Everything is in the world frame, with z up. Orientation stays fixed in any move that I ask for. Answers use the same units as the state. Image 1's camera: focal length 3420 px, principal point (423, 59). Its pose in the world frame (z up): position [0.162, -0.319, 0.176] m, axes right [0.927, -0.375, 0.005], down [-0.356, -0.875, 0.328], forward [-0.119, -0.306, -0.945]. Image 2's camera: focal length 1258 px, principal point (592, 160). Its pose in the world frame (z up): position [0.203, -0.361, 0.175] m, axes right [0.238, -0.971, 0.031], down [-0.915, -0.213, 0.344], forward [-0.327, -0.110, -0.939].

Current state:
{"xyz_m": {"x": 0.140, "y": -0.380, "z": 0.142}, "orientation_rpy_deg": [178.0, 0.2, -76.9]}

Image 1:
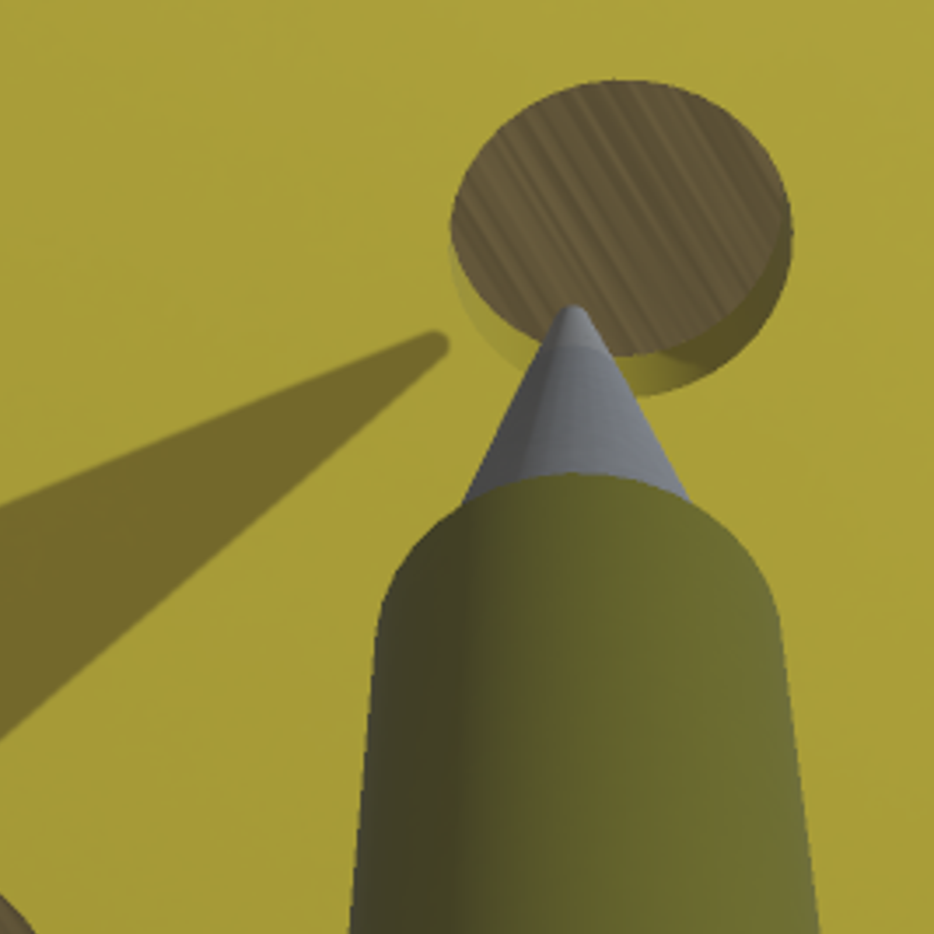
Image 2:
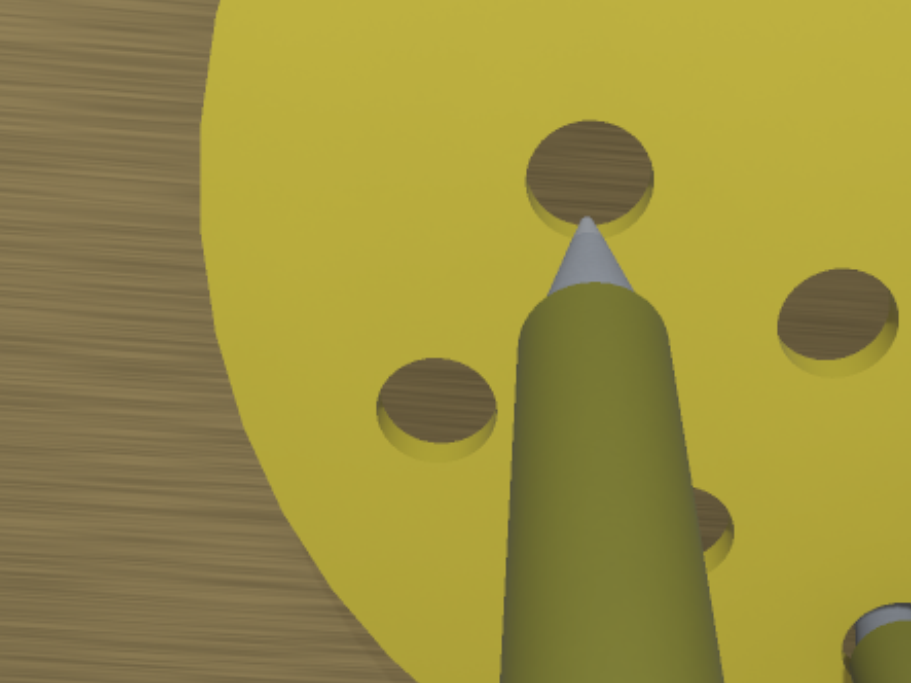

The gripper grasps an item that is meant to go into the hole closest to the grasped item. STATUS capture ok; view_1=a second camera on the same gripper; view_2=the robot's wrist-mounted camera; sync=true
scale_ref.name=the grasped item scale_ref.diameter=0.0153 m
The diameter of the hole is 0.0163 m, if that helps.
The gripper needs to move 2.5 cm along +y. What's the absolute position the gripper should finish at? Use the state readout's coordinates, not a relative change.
{"x": 0.140, "y": -0.355, "z": 0.142}
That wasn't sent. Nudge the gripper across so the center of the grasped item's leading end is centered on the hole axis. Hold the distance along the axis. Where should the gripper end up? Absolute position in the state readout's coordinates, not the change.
{"x": 0.143, "y": -0.380, "z": 0.142}
